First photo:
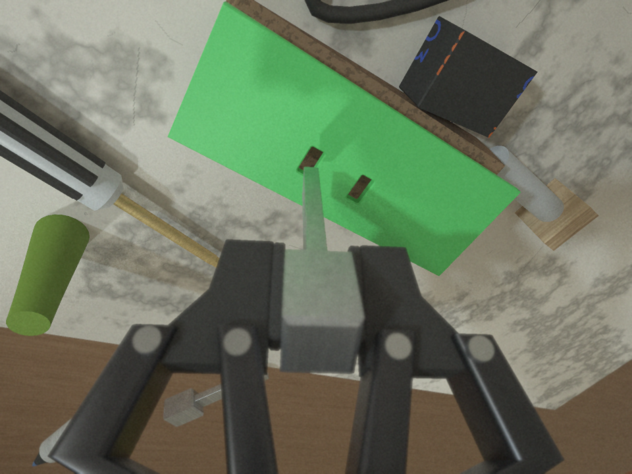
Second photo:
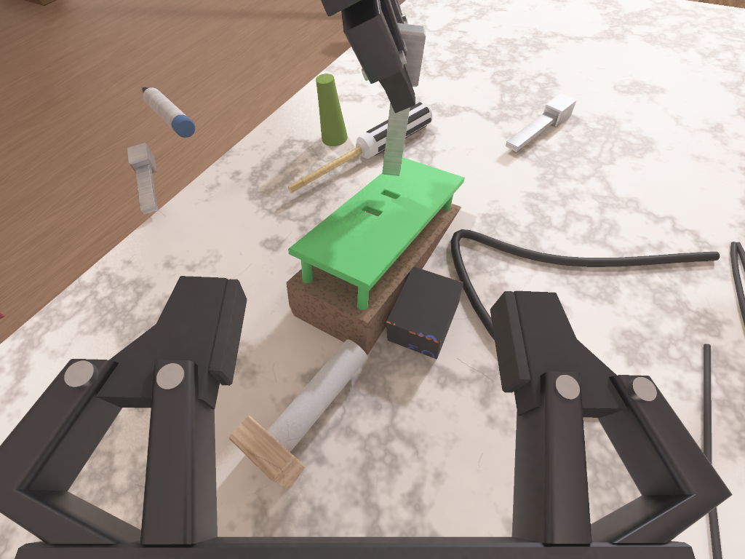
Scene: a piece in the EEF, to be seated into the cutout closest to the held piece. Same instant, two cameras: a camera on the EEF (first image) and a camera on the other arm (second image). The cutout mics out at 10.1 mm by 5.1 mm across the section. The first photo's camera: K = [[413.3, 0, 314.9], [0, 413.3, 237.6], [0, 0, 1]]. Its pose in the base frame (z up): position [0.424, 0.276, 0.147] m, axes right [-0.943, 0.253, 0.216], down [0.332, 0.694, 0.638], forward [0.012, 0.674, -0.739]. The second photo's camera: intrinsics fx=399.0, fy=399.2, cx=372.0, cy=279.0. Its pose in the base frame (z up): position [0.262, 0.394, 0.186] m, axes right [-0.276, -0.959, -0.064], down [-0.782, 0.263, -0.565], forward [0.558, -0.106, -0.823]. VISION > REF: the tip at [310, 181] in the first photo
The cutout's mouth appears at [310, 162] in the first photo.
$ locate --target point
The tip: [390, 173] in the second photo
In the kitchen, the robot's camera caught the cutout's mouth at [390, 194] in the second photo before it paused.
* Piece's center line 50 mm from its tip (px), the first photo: [316, 285]
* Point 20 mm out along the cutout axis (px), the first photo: [311, 190]
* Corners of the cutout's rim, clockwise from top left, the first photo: [312, 146], [325, 153], [309, 178], [296, 171]
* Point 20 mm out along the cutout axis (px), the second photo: [393, 160]
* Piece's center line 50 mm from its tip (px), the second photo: [404, 72]
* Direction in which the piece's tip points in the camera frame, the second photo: [-0.09, 0.70, 0.71]
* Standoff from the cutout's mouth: 12 mm
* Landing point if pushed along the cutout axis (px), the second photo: [388, 193]
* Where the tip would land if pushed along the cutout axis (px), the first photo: [310, 164]

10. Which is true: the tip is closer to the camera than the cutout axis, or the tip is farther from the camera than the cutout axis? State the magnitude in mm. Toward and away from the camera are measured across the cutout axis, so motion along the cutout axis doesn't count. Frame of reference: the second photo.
0 mm

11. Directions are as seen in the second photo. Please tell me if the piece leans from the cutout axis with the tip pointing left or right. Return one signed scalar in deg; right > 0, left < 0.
-2

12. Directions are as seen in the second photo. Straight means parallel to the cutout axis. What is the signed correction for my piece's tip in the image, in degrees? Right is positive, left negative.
2°

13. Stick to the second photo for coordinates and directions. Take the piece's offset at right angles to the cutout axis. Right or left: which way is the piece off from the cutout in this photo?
It's off to the left.

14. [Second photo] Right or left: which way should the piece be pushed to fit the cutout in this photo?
It should be pushed to the right.

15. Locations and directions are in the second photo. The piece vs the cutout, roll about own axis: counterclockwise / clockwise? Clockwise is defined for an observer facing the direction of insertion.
Counterclockwise

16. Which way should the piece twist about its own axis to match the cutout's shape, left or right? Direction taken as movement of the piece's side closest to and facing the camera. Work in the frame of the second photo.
Left

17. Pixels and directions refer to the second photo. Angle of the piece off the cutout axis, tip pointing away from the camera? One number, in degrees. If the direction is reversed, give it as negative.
1
